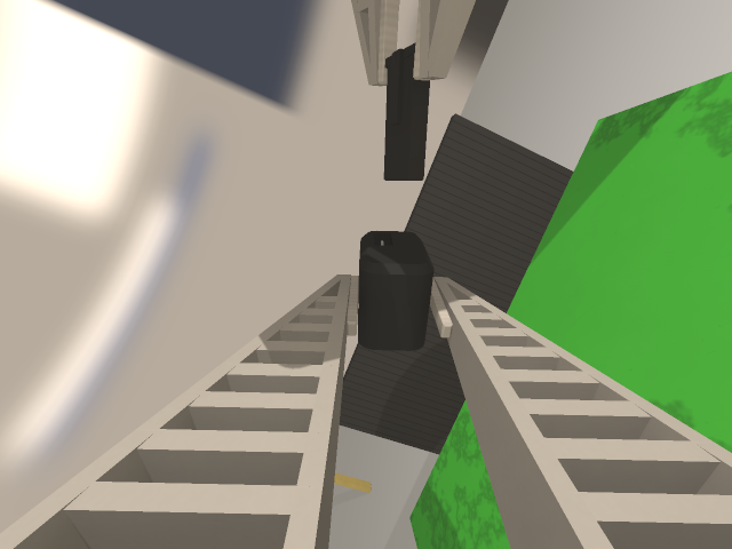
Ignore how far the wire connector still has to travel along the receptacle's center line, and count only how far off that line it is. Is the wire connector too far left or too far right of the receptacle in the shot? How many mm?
Right, 4.7 mm
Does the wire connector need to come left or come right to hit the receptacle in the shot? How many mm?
Left, 4.7 mm
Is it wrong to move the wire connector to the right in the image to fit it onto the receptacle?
Yes
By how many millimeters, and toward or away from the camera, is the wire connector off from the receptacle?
6.9 mm toward the camera.
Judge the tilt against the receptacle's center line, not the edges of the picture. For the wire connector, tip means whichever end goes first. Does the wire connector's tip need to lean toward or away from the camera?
It needs to lean away from the camera.
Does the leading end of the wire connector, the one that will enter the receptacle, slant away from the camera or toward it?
toward
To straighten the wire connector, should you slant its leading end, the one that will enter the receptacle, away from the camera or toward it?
away
